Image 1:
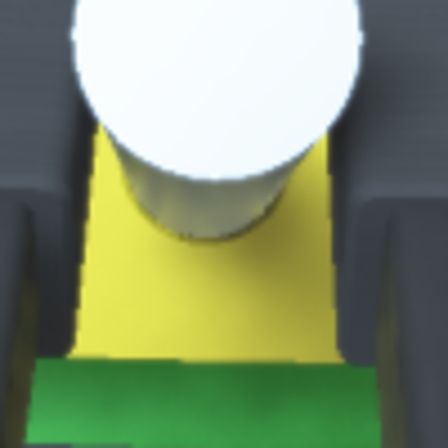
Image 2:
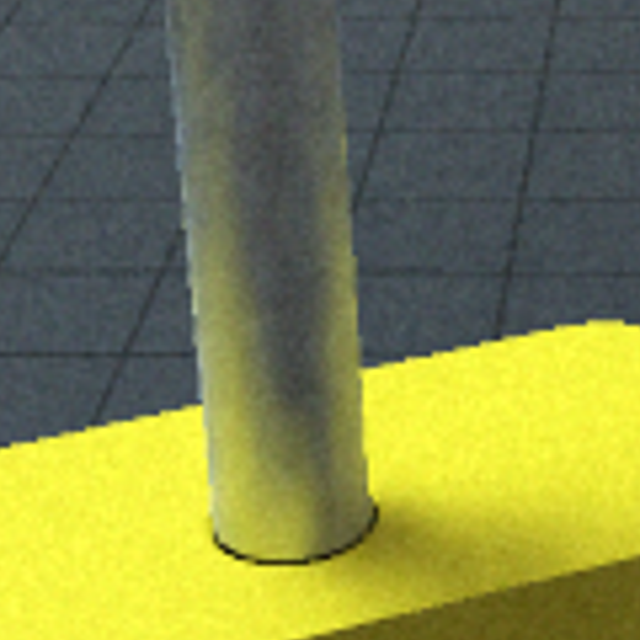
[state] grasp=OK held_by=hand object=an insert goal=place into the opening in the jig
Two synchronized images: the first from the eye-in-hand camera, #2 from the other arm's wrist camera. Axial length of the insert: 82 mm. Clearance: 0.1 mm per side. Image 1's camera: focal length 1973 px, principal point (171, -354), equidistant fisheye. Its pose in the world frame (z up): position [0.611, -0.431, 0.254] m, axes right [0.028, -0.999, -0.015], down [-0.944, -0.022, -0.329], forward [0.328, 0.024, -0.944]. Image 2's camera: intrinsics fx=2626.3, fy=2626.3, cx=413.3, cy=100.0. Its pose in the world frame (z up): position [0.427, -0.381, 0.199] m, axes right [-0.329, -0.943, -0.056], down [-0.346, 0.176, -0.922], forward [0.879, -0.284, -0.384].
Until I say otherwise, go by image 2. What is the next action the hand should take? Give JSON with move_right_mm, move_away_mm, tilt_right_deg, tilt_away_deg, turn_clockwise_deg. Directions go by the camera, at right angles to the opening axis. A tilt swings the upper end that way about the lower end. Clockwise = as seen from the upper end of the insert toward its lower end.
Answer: {"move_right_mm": 0.0, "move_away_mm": 0.1, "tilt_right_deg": 0, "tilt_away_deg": 0, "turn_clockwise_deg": 0}
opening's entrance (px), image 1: (205, 159)
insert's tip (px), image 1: (205, 160)
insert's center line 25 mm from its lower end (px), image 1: (207, 136)
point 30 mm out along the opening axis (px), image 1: (206, 129)
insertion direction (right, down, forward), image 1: [0.02, 0.33, 0.94]
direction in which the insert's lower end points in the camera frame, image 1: [0.01, 0.33, 0.94]
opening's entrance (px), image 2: (291, 518)
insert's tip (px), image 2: (291, 517)
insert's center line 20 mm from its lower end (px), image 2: (275, 317)
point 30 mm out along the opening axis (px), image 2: (265, 215)
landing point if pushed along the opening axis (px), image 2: (291, 519)
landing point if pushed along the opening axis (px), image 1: (205, 160)
